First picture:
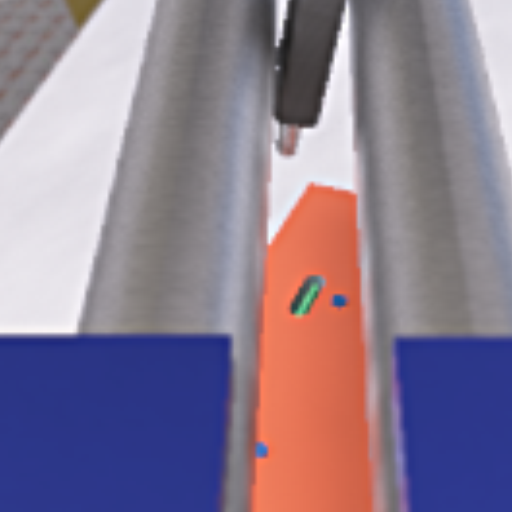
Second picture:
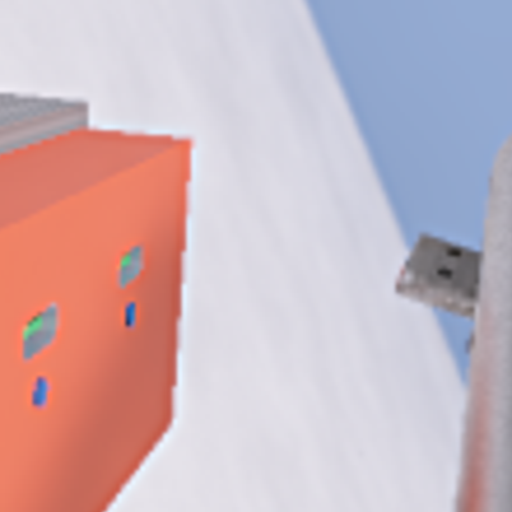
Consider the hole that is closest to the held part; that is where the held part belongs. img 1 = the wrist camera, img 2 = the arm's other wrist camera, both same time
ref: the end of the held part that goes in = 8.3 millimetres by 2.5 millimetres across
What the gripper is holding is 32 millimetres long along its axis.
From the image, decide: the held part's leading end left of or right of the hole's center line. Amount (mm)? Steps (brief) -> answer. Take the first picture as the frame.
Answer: Tip at (286, 135), hole at (307, 294)
Gap along the axis ≈ 22.5 mm
Pushed straight in, it lands at (286, 292)
Its miss has a component of 20.4 px left
Scale that way ≈ 8.0 px/mm
Offset = 20.4 / 8.0 = 2.6 mm
Answer: left, 2.6 mm
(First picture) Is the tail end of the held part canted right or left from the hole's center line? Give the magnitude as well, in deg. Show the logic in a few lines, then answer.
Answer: Tip at (286, 135)
10 mm back along its center line: (301, 69)
If it were straight, that would be at (286, 61)
The difference has a component of 14.6 px right
At about 8.59 px/mm, that's 14.6 / 8.59 = 1.7 mm
Its tail end leans asin(1.7 / 10) = 10° that way, so its tip points left
Answer: right, 10 deg
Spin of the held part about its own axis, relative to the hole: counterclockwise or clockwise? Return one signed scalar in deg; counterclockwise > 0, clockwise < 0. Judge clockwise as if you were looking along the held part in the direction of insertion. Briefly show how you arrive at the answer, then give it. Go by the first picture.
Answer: Across its tip, its midline runs from (276, 134) to (297, 137)
Matched to the hole, that would run from (277, 131) to (296, 139)
So it's rolled about 20° counterclockwise
Answer: 20
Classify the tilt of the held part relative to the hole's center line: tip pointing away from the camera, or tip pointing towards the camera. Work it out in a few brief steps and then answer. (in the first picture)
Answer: If it were straight, the held part would be seen about 59° from end-on
It's seen about 51° from end-on
Its tail end leans 59 - 51 = 8° towards the camera, so its tip points away from the camera
Answer: away
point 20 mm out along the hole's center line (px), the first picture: (307, 156)
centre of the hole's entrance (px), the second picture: (131, 265)
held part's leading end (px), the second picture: (407, 262)
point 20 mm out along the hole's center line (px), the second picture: (374, 288)
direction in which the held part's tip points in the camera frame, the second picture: [-0.95, -0.32, 0.02]
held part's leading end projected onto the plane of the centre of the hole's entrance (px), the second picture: (132, 235)
